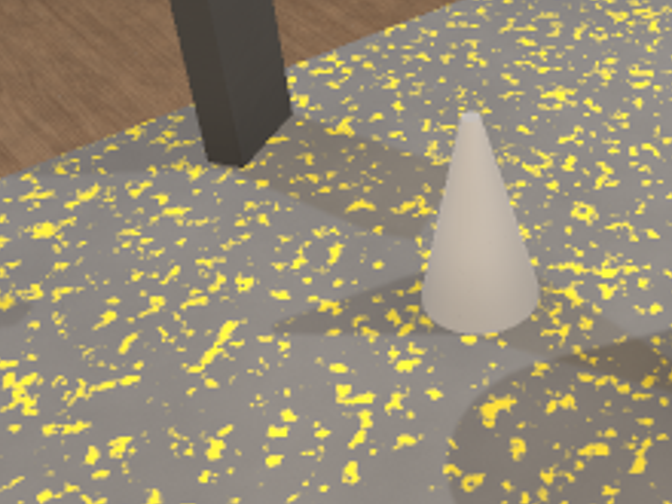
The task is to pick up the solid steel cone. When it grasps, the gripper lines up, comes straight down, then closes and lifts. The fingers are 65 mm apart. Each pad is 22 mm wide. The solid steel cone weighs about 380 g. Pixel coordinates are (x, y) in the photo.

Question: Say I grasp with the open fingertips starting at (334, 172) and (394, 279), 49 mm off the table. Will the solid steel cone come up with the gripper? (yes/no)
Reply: no
